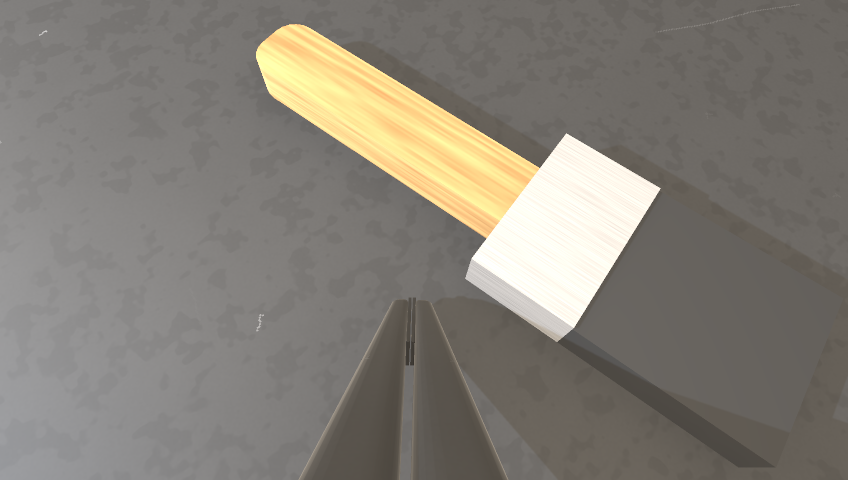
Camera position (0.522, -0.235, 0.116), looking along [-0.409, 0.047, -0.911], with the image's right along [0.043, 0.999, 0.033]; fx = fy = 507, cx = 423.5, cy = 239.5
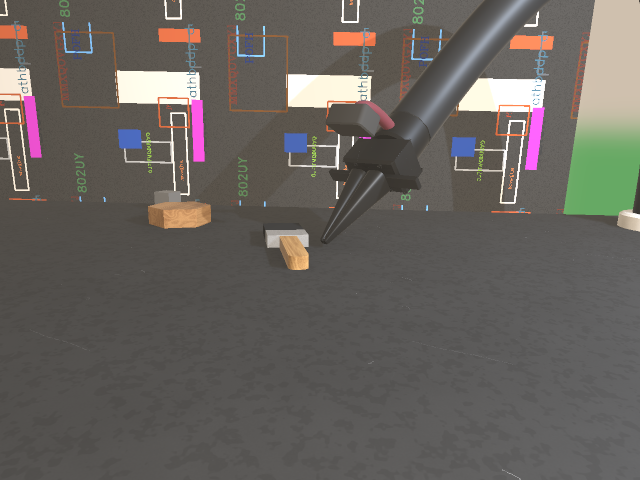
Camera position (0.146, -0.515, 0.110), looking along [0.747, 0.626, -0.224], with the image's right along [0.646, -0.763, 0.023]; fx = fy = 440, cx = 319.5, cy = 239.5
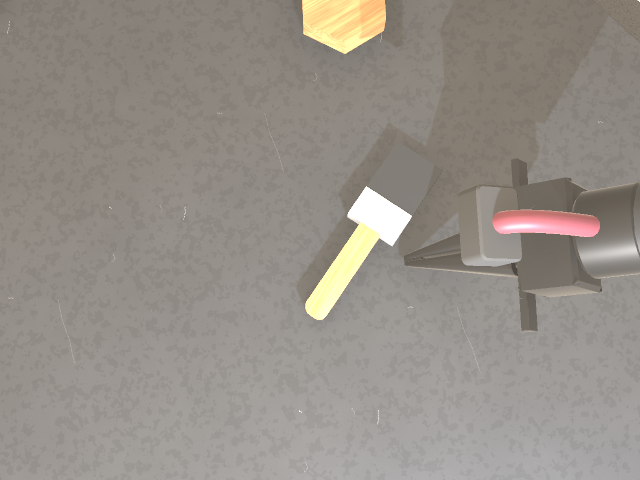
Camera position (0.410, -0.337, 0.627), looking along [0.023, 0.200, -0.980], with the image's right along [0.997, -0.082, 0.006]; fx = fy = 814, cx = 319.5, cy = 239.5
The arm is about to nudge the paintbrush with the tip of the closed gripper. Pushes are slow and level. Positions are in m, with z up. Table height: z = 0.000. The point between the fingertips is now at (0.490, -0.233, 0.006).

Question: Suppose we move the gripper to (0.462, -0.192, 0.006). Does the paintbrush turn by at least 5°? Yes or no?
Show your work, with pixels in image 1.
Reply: The push goes from (411, 308) to (569, 198).
In image 1, it goes mostly right.
The center of mass is at (539, 220).
The push's line passes through the center of mass.
Pushing right, through the center of mass, slides it with almost no turn.
Answer: No

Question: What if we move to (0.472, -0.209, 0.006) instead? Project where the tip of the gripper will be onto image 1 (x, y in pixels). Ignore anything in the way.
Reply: (507, 234)
